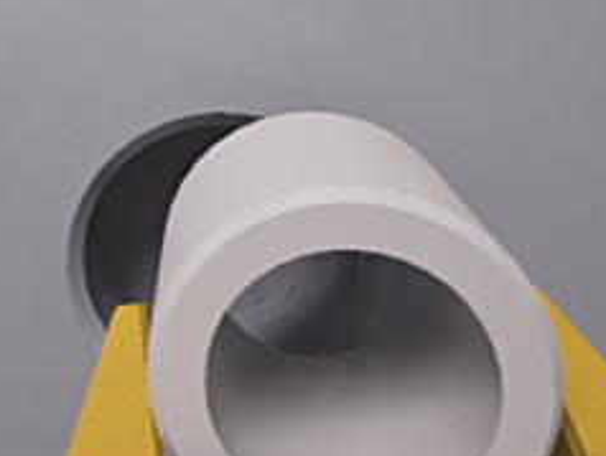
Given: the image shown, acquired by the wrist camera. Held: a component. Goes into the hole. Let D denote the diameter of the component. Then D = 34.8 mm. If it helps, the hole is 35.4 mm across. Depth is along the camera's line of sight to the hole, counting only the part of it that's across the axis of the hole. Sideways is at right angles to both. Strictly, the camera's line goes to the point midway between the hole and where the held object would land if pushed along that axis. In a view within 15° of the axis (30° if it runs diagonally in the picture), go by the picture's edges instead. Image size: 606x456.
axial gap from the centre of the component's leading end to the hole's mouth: 7.1 mm
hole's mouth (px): x=221, y=265

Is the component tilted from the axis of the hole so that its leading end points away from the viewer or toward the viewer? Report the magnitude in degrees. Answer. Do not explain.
2.6 degrees away

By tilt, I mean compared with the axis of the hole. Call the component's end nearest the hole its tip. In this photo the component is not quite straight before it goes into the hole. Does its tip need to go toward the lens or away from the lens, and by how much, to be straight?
Toward the lens, 2.6°
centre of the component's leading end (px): x=311, y=256

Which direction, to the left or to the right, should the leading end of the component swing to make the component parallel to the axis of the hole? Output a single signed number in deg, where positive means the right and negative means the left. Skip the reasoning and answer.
-5.4

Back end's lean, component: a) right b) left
b
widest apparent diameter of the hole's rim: 281 px
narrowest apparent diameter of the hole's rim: 267 px
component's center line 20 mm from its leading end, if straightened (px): x=355, y=333
